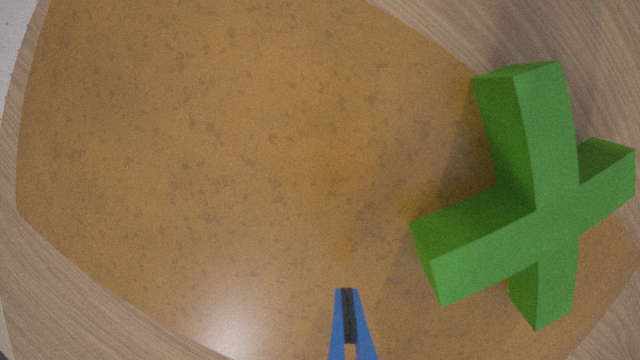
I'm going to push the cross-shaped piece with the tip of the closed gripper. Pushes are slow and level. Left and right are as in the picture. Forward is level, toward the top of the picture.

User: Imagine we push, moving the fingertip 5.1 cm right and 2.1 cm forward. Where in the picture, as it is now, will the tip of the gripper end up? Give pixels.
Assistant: (465, 248)

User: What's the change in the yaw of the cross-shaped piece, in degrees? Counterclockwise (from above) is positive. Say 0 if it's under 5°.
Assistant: 0
